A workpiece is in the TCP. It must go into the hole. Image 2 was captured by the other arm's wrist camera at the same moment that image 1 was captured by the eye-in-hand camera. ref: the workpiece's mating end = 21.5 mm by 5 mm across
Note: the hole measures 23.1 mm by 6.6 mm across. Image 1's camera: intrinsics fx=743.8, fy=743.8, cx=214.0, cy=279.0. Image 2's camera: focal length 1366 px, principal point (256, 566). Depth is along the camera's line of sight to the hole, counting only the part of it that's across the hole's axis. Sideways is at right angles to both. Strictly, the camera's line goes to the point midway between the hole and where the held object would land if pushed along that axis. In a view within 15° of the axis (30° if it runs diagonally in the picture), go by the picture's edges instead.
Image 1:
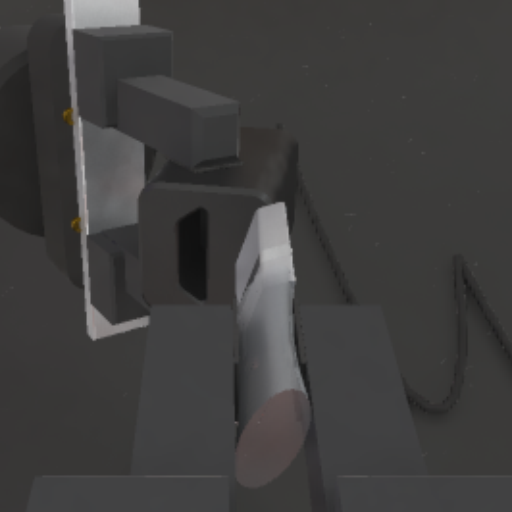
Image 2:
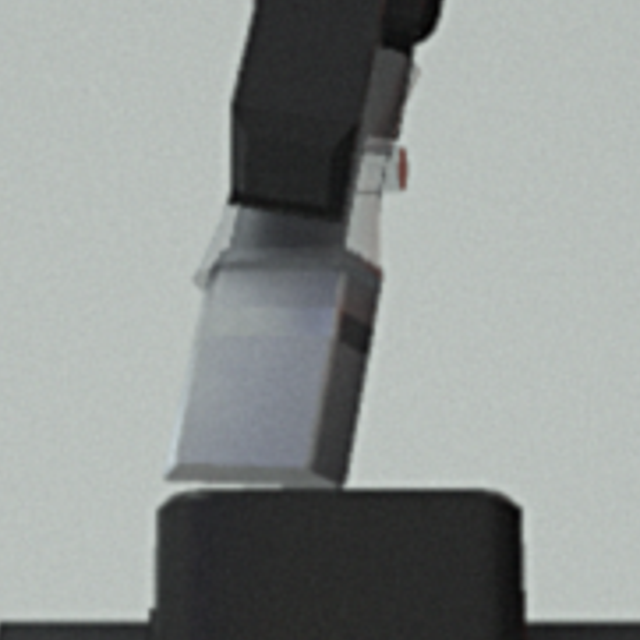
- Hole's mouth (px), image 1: (191, 256)
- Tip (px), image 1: (256, 239)
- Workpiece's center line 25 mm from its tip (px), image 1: (262, 314)
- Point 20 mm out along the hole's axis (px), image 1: (170, 294)
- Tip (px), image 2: (245, 475)
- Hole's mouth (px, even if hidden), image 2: (339, 518)
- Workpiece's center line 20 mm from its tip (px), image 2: (278, 318)
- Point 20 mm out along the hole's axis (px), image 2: (336, 319)
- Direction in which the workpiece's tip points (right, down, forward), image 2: [-0.18, 0.91, -0.37]
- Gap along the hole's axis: 8.4 mm
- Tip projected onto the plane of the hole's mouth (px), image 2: (245, 551)
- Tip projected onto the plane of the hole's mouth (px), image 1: (262, 225)

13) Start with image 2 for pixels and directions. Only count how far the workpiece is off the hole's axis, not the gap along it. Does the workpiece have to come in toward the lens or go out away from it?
in

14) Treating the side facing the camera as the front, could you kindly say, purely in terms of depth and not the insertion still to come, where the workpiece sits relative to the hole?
Behind it

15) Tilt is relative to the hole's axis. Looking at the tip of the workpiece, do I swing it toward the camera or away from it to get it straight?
Away

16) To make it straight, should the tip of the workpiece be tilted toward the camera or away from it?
The tip should be tilted 11° away from the camera.

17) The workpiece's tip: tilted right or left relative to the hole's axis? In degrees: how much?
10 degrees left

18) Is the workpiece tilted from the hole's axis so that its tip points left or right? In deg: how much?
10 degrees left

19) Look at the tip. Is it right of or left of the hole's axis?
Left

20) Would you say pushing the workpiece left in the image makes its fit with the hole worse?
Yes

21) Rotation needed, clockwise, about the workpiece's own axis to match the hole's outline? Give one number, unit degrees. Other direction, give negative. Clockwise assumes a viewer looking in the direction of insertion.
-17

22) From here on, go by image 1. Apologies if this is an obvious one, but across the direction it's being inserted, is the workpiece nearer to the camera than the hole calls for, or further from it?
nearer

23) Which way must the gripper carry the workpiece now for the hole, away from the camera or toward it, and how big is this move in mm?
Away from the camera, 14.4 mm.
